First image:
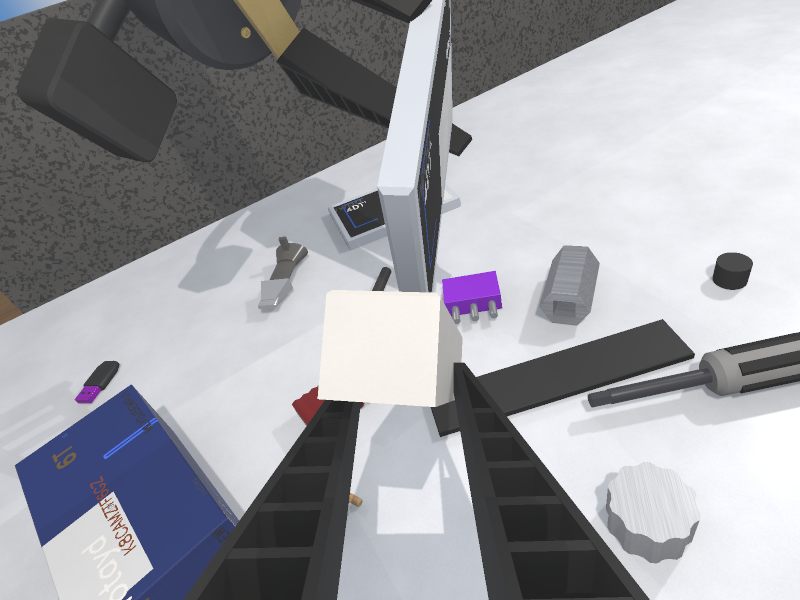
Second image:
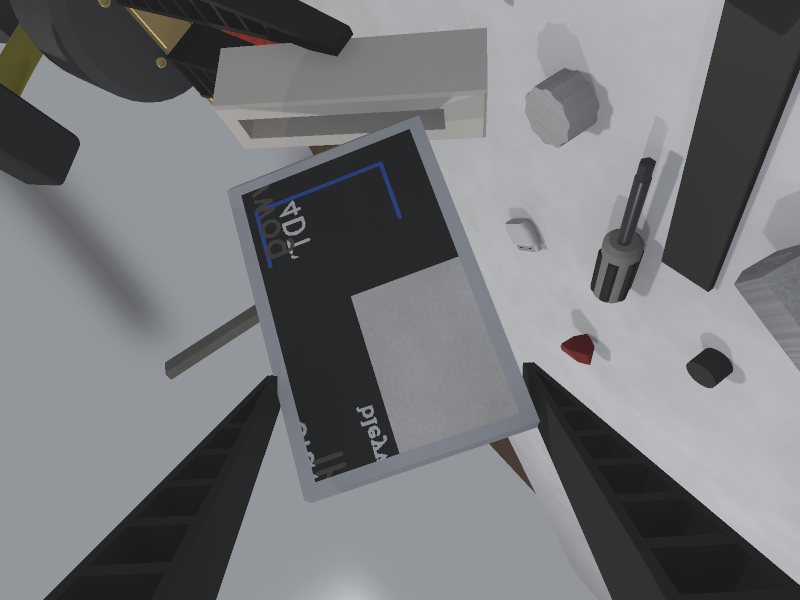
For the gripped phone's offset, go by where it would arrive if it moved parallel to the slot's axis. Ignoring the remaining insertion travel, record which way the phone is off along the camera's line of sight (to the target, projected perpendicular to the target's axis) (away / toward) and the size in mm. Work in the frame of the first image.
Toward, 5 mm

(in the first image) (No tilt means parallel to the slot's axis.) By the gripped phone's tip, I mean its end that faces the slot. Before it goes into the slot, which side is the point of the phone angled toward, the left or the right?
It's angled toward the left.

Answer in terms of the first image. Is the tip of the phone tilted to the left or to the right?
The tip is tilted to the left.

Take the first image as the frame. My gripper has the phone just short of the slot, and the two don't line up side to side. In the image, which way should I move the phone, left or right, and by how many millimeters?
Right, 2 mm

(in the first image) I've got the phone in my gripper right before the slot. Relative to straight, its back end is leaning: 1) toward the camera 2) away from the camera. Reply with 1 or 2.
2
